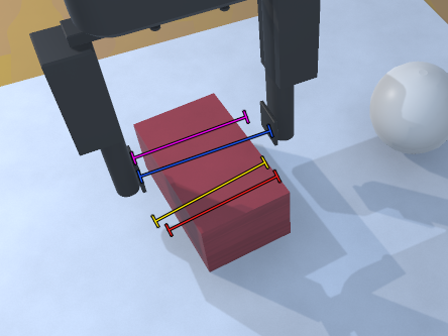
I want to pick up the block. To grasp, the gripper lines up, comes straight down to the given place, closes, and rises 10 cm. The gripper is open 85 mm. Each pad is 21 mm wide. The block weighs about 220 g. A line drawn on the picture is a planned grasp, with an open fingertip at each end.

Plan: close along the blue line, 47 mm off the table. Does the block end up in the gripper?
No.
